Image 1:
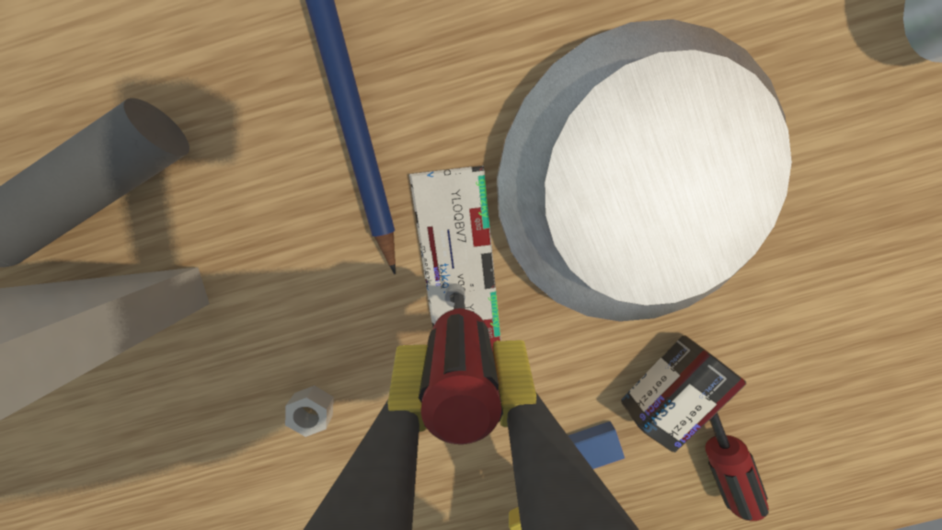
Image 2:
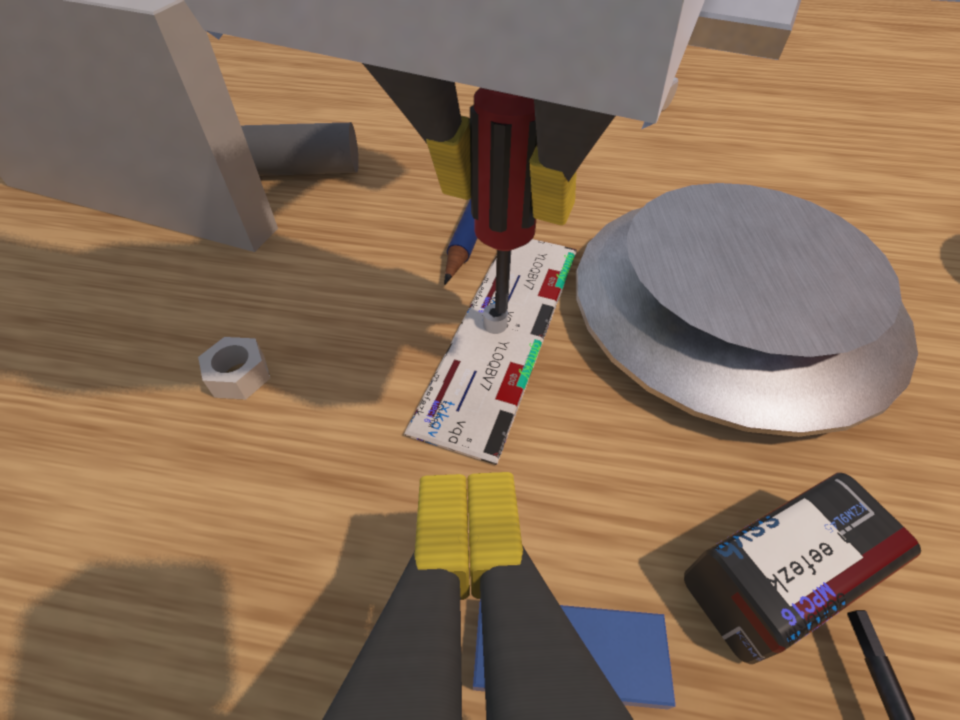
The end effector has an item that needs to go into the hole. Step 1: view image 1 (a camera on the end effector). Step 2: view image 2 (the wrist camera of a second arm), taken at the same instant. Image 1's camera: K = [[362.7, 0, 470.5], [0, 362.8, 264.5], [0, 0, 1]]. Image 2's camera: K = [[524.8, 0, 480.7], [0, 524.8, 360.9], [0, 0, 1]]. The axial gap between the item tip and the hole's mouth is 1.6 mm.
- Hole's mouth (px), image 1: (455, 298)
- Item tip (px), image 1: (459, 297)
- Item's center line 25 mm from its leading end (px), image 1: (459, 321)
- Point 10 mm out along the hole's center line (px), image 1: (454, 306)
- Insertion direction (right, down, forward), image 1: [-0.04, -0.26, 0.96]
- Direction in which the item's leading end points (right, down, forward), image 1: [-0.04, -0.26, 0.96]
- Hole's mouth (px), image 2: (495, 312)
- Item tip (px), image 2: (501, 309)
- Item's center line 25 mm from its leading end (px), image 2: (503, 256)
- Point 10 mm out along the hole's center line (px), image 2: (496, 292)
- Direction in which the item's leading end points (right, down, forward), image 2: [0.00, 0.62, 0.78]
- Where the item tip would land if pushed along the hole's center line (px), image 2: (501, 312)
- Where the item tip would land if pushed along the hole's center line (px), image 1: (459, 296)
